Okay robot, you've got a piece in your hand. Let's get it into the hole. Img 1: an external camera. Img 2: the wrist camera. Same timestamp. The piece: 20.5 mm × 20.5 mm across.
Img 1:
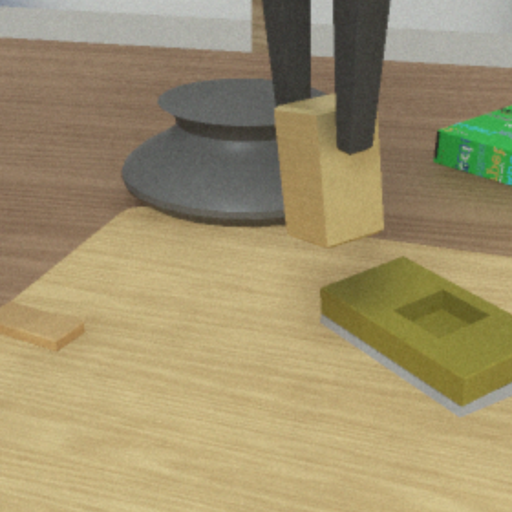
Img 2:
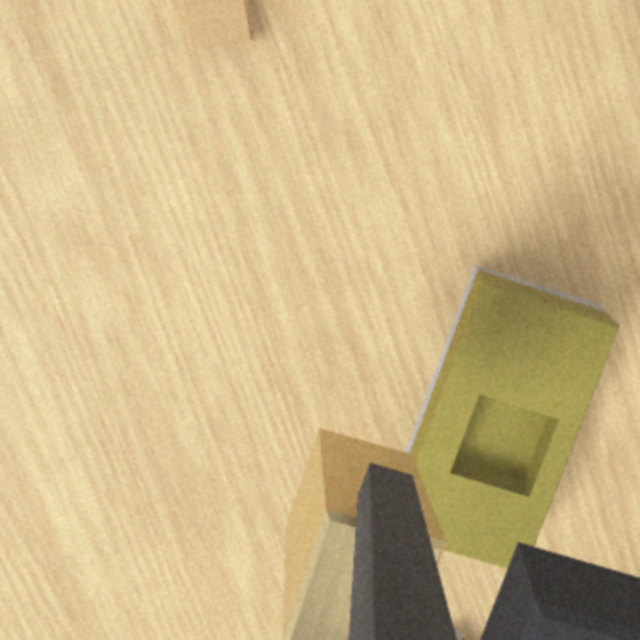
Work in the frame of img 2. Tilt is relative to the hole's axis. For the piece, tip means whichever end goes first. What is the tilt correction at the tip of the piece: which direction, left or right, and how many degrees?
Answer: Right, 7°

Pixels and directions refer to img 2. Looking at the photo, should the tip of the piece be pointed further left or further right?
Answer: It should be pointed further right.

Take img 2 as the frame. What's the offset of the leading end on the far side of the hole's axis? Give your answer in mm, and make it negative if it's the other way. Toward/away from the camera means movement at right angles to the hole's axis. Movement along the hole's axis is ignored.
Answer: -23.0

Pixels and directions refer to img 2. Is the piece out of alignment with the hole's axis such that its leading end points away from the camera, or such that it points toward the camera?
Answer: Away

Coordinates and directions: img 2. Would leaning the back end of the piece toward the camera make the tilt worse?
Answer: Yes

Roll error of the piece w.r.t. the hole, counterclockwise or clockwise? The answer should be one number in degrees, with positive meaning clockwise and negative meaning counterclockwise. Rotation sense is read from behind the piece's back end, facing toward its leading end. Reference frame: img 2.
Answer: 0
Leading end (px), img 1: (335, 234)
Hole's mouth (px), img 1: (441, 312)
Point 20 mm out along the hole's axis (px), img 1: (444, 260)
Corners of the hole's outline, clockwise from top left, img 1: (393, 310), (443, 289), (490, 315), (439, 338)
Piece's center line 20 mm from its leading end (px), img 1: (329, 167)
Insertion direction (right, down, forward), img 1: [0.05, 0.81, 0.59]
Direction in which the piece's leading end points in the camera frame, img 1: [0.11, 0.89, 0.45]
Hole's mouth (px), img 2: (504, 446)
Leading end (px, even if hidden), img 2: (349, 487)
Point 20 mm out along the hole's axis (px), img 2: (520, 489)
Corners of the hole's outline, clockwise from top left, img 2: (479, 394), (559, 419), (529, 497), (449, 473)
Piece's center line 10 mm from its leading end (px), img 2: (353, 510)
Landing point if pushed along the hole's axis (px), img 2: (352, 393)
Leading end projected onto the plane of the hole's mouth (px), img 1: (336, 354)

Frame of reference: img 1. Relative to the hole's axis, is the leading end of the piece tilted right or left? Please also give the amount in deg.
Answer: Right, 4 degrees

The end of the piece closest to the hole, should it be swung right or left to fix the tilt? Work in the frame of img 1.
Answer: It should be swung left.
